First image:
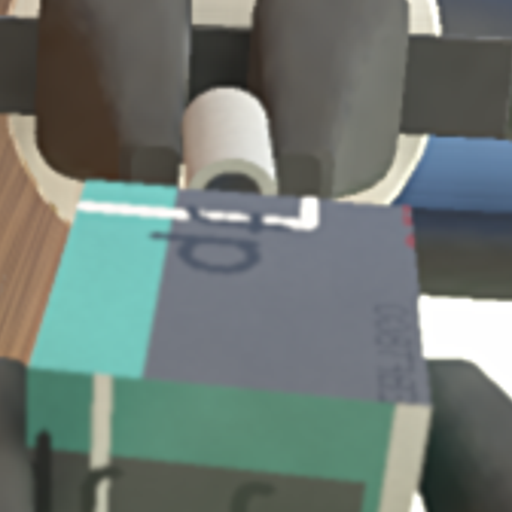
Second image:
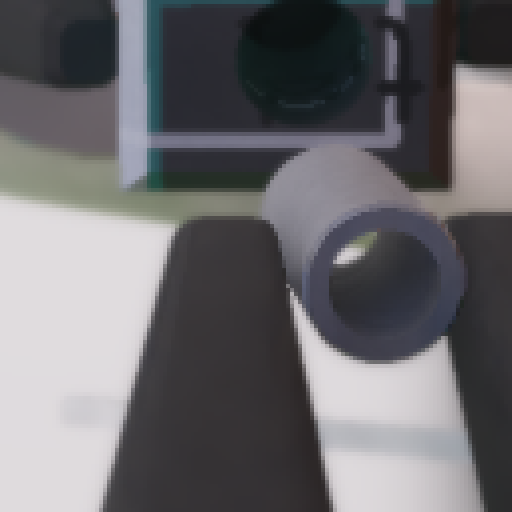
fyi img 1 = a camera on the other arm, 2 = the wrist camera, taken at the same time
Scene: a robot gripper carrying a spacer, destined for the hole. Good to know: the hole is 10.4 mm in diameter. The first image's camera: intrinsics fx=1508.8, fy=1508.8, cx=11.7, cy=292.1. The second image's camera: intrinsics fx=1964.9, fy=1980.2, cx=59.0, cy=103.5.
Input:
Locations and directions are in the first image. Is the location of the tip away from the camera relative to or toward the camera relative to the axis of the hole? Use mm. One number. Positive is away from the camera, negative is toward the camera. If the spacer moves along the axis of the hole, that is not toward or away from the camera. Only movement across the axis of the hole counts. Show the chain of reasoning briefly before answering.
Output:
The first image: tip at [231, 198], hole at [223, 292]
The second image: tip at [332, 216], hole at [303, 60]
Let g be the gap along the axis, d the offset away from the first image's camera, and s the offset to the right in the first image
s ≈ -0.3 mm
In the first image it looks 9.7 mm out along the axis: 0.51 g - 0.86 d = 9.7
In the second image it looks 10.1 mm out along the axis: 0.23 g + 0.95 d - 0.22 s = 10.1
Solving: g = 26.2 mm, d = 4.2 mm
Answer: 4.2

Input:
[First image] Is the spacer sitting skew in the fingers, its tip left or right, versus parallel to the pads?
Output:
Right

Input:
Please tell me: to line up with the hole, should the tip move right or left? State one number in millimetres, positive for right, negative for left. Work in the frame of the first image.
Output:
0.3

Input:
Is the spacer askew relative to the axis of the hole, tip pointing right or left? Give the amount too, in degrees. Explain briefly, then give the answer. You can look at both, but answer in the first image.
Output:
Tip at [231, 198]
10 mm back along its center line: [226, 151]
If it were straight, that would be at [236, 156]
The difference has a component of 10.5 px left
At about 9.33 px/mm, that's 10.5 / 9.33 = 1.1 mm
Its back end leans asin(1.1 / 10) = 6° that way, so its tip points right
Answer: Right, 6°
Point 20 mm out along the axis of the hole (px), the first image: [235, 189]
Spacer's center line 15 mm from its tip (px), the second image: [381, 280]
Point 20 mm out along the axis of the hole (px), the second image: [320, 127]
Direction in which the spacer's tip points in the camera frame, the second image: [-0.05, -0.18, 0.98]
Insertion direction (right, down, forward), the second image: [0.06, -0.24, 0.97]
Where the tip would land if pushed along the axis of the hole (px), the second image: [308, 114]
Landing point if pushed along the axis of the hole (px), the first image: [215, 333]
